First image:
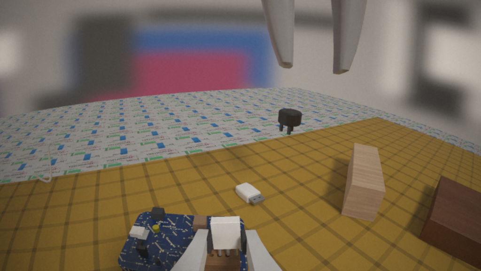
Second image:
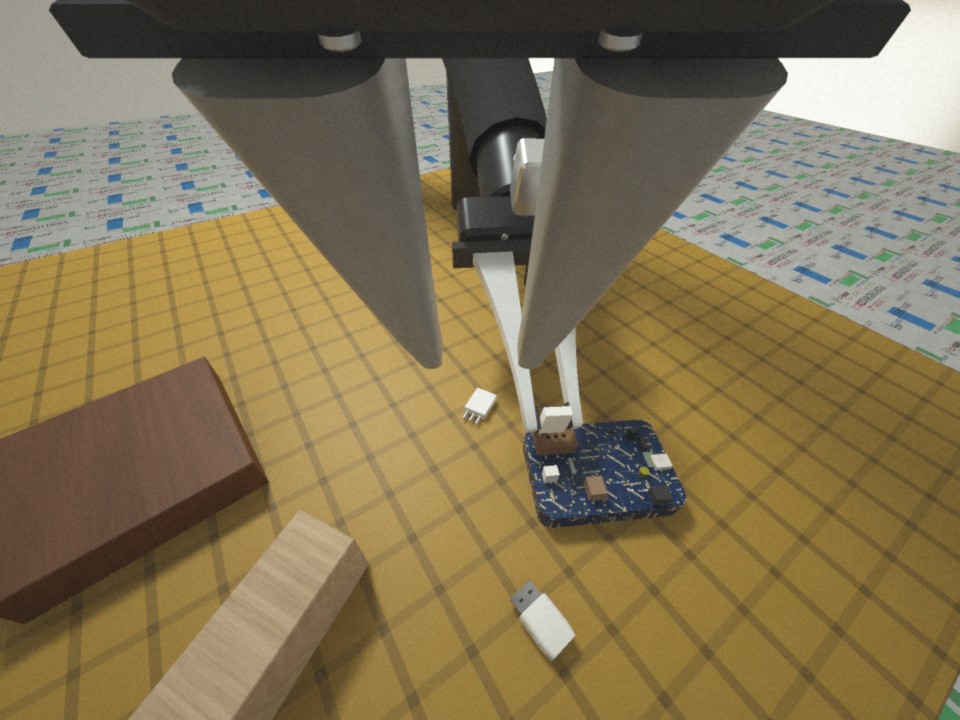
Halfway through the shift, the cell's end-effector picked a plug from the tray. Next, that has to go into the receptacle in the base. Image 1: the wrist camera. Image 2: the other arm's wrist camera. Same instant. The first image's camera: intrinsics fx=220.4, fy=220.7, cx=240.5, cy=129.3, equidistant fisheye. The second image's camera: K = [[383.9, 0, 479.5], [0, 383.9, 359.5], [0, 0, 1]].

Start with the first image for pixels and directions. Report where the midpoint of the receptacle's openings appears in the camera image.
(219, 255)
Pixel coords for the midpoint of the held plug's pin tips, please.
(228, 254)
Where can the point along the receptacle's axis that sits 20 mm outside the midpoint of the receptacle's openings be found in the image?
(218, 234)
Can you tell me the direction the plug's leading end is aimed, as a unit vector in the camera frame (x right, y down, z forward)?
[0.03, 0.97, 0.22]
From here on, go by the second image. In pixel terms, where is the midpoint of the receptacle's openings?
(555, 436)
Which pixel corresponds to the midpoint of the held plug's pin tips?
(547, 434)
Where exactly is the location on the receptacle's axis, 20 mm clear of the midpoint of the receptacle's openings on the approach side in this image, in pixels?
(561, 417)
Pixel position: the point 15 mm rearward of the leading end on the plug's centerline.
(553, 422)
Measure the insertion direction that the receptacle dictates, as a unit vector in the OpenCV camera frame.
[-0.01, 0.70, 0.71]
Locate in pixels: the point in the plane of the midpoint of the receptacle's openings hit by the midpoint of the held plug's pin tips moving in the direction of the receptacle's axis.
(547, 435)
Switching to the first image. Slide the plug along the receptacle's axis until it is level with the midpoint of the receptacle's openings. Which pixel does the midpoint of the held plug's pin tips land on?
(228, 256)
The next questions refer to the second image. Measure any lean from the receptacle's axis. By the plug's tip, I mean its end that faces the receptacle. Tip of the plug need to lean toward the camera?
Yes
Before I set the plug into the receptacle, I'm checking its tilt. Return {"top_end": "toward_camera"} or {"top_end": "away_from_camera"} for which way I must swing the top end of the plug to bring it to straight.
{"top_end": "away_from_camera"}
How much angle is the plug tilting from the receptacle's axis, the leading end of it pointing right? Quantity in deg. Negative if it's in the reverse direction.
-6.2
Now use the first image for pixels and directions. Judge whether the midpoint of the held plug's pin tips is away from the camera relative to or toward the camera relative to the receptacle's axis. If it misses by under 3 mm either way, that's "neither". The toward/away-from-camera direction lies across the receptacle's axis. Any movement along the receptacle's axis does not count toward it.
neither
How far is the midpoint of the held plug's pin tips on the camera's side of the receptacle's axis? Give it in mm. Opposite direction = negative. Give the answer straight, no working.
+1
